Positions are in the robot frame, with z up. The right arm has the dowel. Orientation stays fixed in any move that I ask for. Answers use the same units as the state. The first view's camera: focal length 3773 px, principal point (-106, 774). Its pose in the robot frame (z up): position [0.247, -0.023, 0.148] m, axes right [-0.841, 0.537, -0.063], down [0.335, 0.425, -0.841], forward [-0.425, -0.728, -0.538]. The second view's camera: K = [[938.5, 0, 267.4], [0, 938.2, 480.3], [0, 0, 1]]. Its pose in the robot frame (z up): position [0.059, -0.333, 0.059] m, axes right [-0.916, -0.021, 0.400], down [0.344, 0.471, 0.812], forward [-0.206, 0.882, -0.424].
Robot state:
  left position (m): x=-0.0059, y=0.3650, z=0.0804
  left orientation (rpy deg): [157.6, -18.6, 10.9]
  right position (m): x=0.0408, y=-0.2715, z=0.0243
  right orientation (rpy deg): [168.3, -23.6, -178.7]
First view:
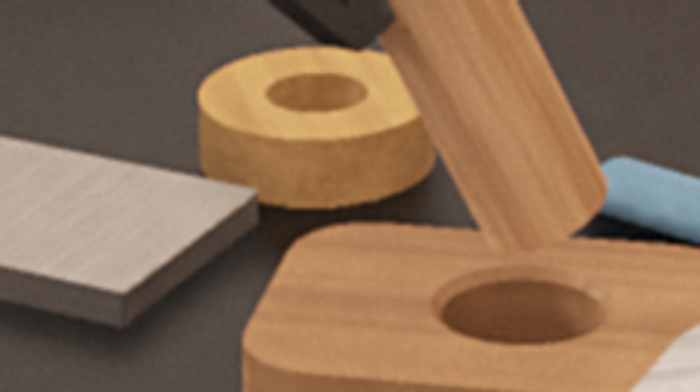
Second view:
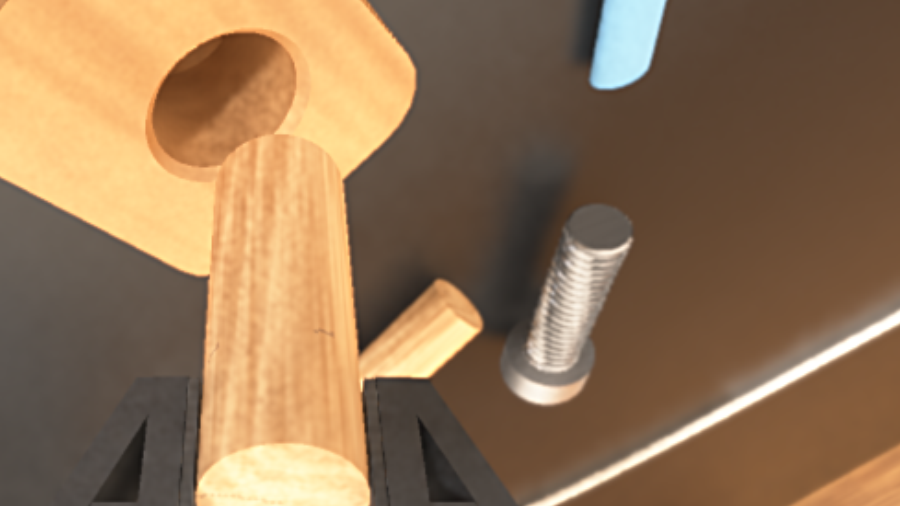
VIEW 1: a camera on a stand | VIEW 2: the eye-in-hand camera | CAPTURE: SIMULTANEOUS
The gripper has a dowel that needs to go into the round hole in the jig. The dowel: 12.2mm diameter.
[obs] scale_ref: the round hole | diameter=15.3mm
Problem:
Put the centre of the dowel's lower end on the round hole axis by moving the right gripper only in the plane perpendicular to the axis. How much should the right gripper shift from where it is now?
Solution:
x=0.0009, y=-0.0019, z=0.0000
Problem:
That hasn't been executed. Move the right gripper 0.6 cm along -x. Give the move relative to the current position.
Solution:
x=-0.0060, y=0.0000, z=0.0000
